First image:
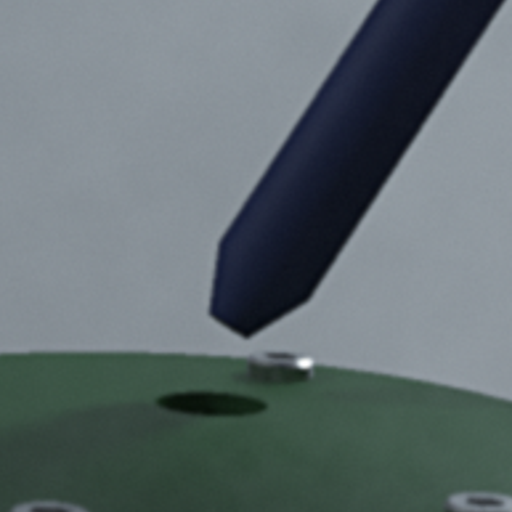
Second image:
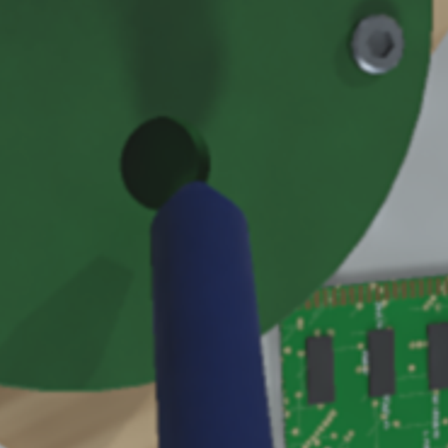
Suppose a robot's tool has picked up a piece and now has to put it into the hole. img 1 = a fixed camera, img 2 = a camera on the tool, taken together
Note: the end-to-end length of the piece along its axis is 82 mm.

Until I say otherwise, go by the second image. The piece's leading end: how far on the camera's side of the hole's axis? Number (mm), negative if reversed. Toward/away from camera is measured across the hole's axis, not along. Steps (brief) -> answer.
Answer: The second image: tip at (196, 199), hole at (165, 164)
The first image: tip at (227, 326), hole at (211, 403)
Let g be the gap along the axis, d the offset away from the second image's camera, and s the offset downward in the second image
s ≈ 3.1 mm
In the second image it looks 3.7 mm out along the axis: 0.33 g + 0.94 d - 0.02 s = 3.7
In the first image it looks 7.2 mm out along the axis: 0.98 g + 0.16 d + 0.15 s = 7.2
Solving: g = 6.6 mm, d = 1.7 mm
So: -1.7
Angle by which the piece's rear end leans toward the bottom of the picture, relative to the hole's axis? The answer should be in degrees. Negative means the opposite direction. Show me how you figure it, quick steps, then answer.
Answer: Tip at (196, 199)
30 mm back along its center line: (210, 387)
If it were straight, that would be at (314, 224)
The difference has a component of 181.6 px toward the bottom of the picture
At about 11.23 px/mm, that's 181.6 / 11.23 = 16.2 mm
Its rear end leans asin(16.2 / 30) = 33° that way, so its tip points toward the top of the picture
So: 33
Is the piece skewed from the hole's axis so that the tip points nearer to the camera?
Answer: No
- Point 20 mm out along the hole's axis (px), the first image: (222, 187)
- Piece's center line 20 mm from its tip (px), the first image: (346, 145)
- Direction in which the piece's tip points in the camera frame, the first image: [-0.55, 0.84, -0.03]
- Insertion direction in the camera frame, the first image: [-0.04, 0.97, 0.24]
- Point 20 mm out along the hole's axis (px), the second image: (233, 174)
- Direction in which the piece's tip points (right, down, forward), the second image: [0.00, -0.60, 0.80]
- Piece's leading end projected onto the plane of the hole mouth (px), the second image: (175, 195)
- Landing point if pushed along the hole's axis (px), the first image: (224, 396)
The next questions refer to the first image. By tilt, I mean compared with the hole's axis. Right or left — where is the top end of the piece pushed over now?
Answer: It is pushed over to the right.
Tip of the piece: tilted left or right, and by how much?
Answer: Left by 30°
